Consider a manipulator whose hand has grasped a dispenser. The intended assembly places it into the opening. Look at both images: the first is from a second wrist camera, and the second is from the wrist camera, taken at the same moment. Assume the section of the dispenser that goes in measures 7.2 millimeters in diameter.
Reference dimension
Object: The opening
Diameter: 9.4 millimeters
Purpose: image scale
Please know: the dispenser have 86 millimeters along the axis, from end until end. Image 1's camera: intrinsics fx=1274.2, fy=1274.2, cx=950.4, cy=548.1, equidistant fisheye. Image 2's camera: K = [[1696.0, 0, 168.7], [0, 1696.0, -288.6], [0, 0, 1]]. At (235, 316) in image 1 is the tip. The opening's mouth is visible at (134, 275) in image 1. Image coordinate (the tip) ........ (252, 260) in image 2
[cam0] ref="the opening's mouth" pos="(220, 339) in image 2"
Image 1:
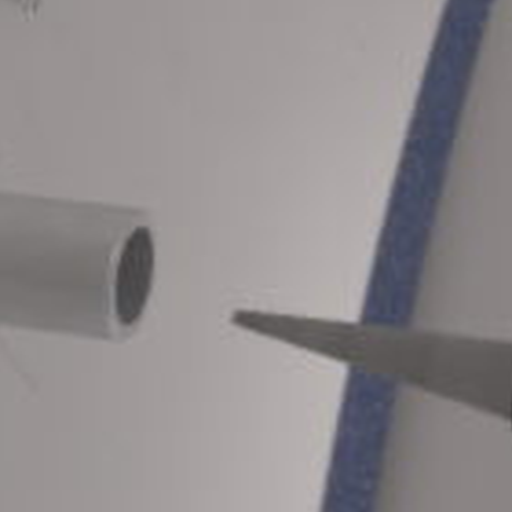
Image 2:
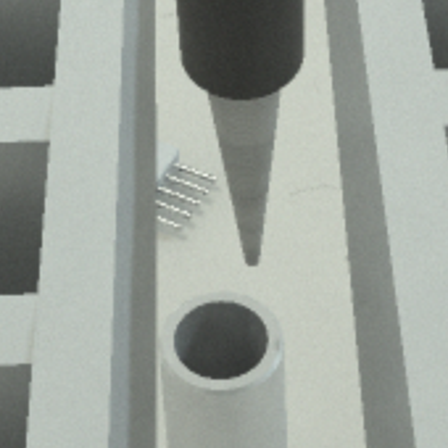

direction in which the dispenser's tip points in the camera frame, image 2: [0.06, 0.78, 0.62]
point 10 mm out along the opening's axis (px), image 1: (230, 289)
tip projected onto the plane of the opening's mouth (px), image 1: (139, 303)
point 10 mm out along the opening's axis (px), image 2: (216, 269)
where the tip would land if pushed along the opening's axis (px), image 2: (255, 331)
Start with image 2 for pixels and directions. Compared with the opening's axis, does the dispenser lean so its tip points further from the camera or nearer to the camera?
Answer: further
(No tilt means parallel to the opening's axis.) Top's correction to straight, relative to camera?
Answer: 8° away from the camera.
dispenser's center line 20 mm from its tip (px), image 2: (245, 128)
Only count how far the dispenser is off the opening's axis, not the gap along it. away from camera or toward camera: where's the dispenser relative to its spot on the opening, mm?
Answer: away from camera, 1 mm
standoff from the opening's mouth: 10 mm
